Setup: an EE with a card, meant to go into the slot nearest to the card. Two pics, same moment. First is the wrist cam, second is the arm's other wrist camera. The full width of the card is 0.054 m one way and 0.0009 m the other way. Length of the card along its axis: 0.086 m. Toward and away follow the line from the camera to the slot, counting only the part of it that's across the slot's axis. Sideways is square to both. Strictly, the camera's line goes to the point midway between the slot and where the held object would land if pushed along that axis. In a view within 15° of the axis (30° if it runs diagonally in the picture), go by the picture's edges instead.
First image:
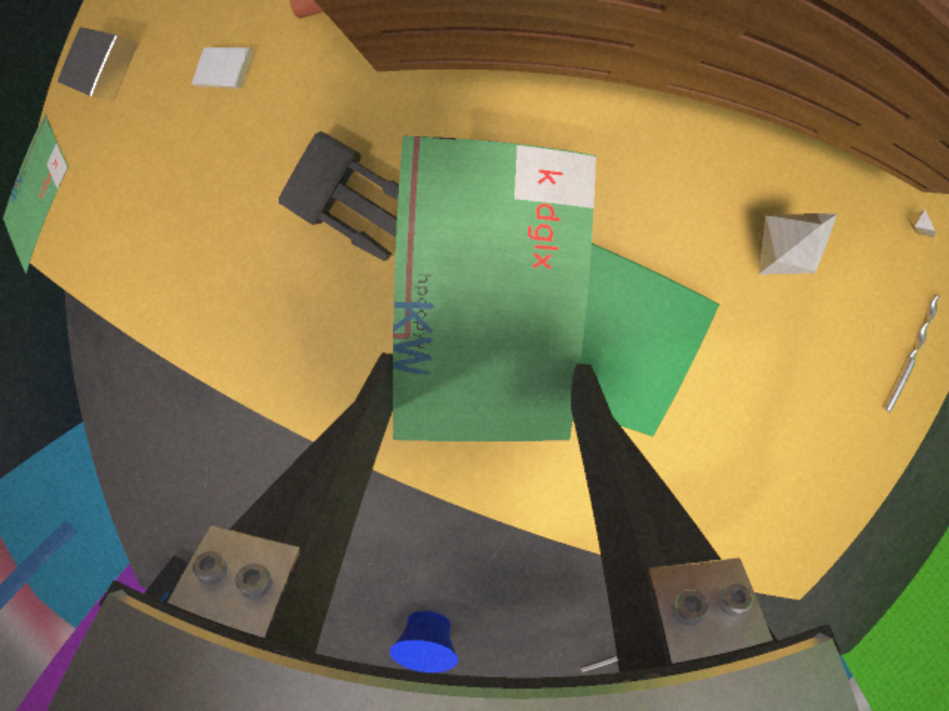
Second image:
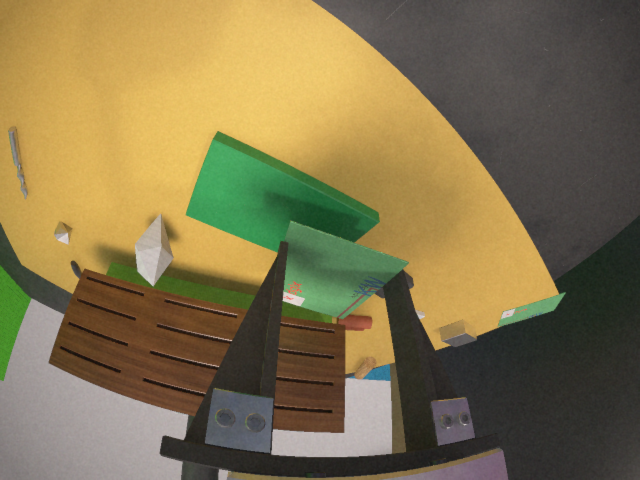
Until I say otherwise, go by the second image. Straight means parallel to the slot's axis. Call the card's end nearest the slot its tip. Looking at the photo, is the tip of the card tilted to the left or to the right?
To the left.

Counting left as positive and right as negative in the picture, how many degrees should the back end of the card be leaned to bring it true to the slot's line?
3°

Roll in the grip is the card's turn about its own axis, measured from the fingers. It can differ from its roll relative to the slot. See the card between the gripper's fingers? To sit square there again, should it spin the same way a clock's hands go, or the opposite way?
It should spin the opposite way to a clock's hands, by 9°.

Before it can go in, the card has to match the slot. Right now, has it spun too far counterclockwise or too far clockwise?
clockwise

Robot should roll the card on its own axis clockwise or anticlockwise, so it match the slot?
anticlockwise

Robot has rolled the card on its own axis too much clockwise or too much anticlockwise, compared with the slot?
clockwise

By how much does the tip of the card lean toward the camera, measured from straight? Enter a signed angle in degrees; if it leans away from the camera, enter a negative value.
-5°

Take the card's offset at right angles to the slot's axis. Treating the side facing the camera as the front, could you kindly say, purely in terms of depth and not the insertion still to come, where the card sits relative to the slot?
Behind it

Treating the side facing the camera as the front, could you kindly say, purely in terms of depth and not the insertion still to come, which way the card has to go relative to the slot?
Toward the front

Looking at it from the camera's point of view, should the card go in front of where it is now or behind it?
front
